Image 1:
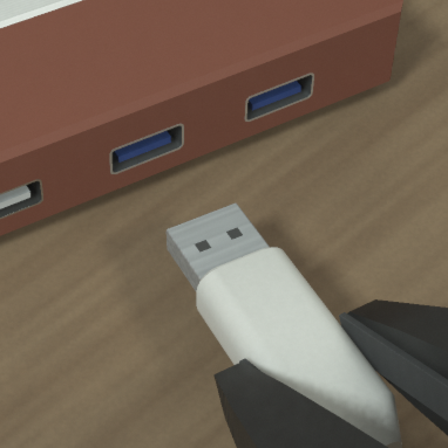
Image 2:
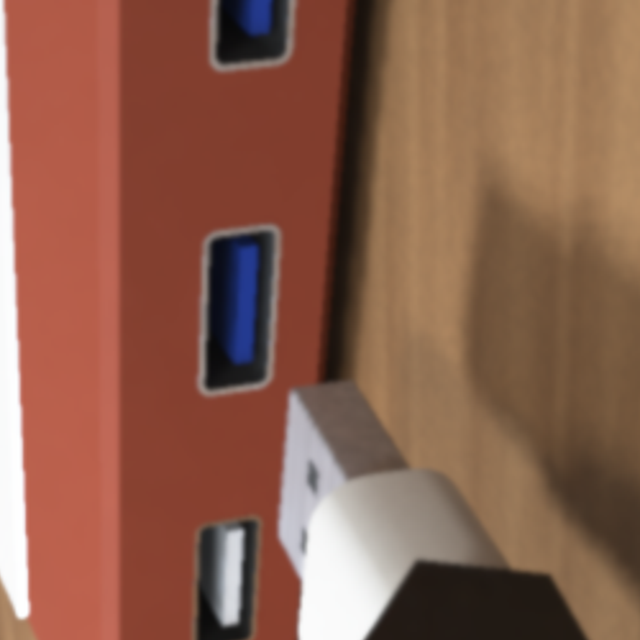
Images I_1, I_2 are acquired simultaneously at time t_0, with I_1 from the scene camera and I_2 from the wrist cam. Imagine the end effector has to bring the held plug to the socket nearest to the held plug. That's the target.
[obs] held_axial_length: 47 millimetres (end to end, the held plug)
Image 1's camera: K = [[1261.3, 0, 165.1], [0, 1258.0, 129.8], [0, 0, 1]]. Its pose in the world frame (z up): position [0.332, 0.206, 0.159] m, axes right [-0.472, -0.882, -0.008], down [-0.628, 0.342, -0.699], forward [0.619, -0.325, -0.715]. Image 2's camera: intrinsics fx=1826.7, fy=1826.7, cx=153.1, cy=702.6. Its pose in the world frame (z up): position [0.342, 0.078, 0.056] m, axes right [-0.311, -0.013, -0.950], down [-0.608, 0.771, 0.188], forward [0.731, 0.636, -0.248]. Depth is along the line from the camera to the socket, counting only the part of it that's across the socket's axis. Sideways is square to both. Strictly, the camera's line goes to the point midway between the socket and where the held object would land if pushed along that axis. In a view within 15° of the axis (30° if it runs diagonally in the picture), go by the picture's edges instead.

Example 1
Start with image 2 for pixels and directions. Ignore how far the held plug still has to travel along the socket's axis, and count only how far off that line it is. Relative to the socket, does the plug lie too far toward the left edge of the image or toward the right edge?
It lies too far toward the left edge.
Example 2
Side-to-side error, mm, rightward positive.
-2 mm
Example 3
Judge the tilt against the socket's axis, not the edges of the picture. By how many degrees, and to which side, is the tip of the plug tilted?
4° to the right
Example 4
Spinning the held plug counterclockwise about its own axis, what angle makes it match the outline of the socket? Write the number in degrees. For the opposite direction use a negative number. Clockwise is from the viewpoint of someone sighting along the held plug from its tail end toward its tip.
0
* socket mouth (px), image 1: (147,148)
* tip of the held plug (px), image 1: (201,225)
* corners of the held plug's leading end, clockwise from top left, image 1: (165,228), (236,201), (236,221), (166,249)
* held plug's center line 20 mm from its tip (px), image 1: (266,316)
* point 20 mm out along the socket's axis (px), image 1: (207,232)
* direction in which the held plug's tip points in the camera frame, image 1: [-0.44, -0.60, 0.67]
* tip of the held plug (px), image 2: (314,459)
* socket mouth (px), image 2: (238,312)
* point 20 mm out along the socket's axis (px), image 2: (341,447)
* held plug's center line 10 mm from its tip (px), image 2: (364,545)
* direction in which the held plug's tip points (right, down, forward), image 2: [-0.25, -0.64, 0.72]
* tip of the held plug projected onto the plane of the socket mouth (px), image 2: (217,326)
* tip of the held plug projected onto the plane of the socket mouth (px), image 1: (142,143)
